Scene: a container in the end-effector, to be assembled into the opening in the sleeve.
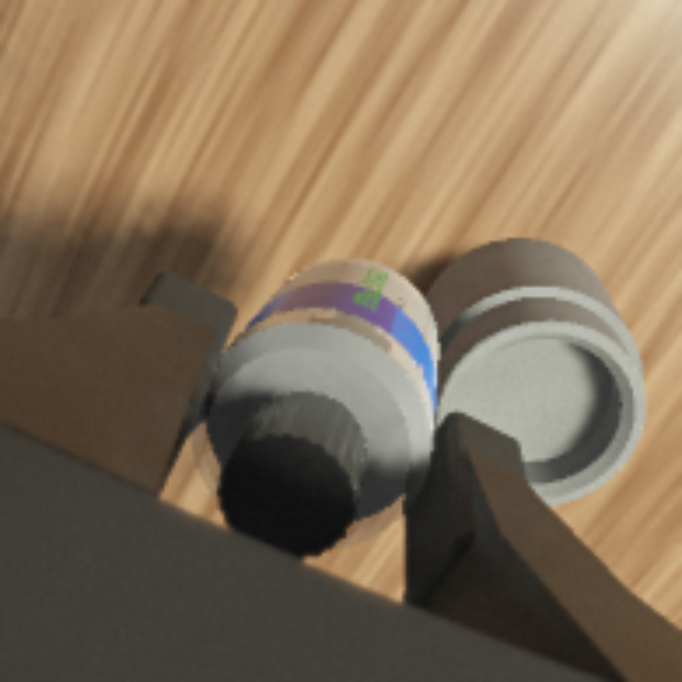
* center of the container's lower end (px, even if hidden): (349, 342)
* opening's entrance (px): (542, 420)
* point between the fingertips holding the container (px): (324, 399)
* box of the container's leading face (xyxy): [276, 269, 424, 412]
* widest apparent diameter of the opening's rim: 166 px
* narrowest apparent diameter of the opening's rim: 143 px
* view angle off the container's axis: 17 degrees
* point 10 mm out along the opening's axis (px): (551, 450)
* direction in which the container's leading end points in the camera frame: [0.06, -0.32, 0.94]
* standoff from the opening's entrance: 0.0196 m
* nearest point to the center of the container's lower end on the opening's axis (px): (560, 481)
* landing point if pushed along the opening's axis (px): (355, 292)
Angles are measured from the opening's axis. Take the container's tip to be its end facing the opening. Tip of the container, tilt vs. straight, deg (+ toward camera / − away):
-10°
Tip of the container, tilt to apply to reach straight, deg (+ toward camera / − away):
10°
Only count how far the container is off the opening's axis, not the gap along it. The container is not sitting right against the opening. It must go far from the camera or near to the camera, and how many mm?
Far from the camera, by 28.1 mm.
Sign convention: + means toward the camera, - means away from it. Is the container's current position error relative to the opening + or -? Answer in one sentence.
The error is +.
